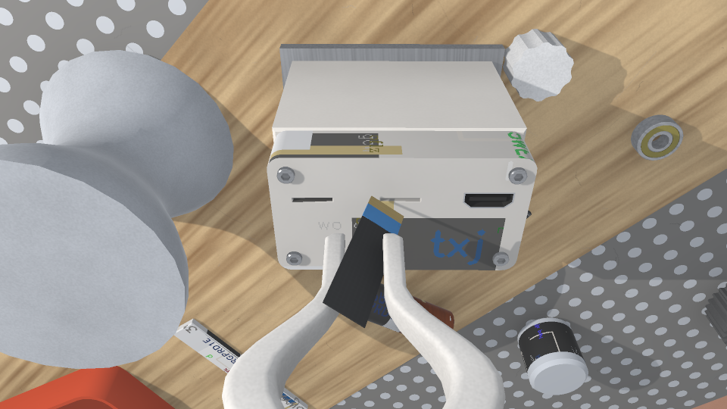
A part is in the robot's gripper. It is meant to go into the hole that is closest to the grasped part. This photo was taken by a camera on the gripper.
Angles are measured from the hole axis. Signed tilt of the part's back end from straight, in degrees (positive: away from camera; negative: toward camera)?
-2.3°

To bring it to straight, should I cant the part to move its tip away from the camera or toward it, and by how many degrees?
Tip toward the camera, 2.3°

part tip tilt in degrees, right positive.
14.7

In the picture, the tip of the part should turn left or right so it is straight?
left

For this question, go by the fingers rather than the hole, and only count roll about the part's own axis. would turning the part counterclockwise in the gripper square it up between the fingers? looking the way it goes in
yes

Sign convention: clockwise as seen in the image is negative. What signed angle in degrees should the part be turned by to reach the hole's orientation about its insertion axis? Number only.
29.3

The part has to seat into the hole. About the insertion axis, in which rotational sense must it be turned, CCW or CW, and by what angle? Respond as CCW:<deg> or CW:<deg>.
CCW:29.3

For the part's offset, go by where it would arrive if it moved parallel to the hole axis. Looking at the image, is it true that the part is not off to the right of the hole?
Yes
